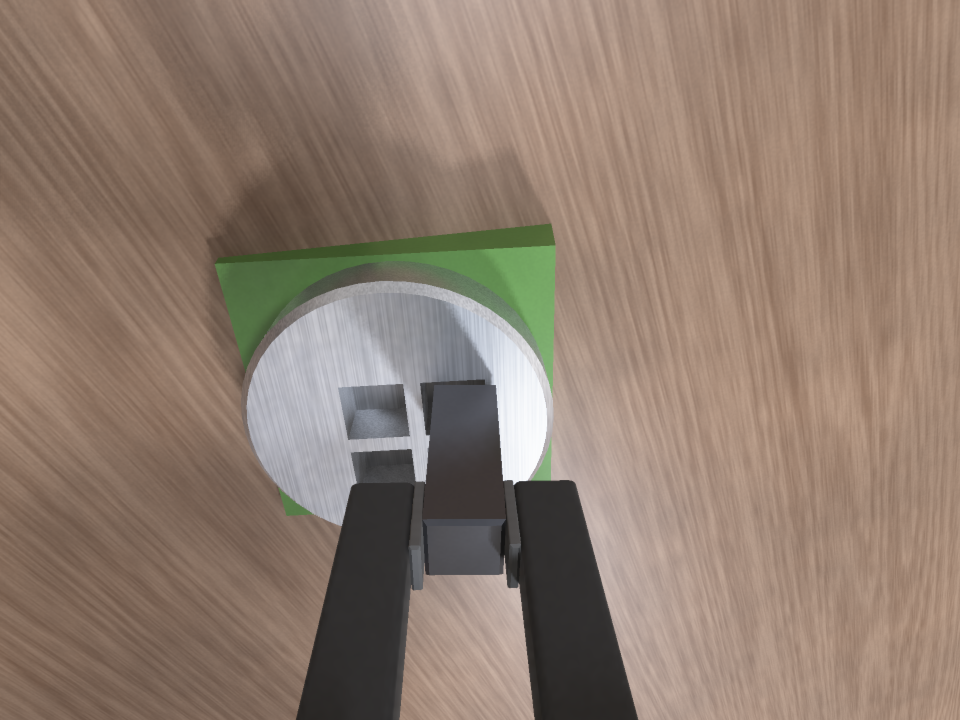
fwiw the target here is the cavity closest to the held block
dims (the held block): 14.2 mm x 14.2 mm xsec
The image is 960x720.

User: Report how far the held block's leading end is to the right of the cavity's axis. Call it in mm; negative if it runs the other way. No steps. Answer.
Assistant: +2.5

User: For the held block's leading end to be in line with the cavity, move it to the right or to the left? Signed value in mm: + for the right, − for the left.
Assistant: -2.5

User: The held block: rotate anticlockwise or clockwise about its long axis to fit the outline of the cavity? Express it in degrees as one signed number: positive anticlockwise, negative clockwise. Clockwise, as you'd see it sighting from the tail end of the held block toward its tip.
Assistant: +3

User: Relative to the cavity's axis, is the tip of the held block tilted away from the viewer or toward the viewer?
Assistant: toward

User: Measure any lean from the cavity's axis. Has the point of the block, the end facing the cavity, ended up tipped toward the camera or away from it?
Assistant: Toward the camera

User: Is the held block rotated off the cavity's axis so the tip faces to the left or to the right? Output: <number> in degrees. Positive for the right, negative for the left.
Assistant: +1

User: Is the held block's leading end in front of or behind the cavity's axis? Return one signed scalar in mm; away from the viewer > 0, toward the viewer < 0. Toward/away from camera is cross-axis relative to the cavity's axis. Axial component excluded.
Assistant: -0.4

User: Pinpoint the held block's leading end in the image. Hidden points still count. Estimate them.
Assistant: (465, 407)

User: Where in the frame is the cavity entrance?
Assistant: (454, 408)

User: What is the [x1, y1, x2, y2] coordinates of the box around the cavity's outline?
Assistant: [419, 379, 487, 435]

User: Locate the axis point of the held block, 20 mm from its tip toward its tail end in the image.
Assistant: (464, 464)

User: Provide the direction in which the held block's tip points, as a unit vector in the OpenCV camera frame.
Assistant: [-0.02, -0.52, 0.85]

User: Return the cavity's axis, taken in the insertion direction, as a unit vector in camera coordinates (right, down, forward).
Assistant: [-0.03, -0.49, 0.87]

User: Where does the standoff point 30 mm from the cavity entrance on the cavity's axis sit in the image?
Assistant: (453, 495)

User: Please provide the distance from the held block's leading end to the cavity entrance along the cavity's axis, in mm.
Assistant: 0.5

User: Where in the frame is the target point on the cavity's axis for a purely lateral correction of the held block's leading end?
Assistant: (454, 409)

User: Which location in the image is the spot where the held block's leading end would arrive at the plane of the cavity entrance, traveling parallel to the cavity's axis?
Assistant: (465, 406)

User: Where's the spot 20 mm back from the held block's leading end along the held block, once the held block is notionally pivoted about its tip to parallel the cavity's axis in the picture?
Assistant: (466, 461)
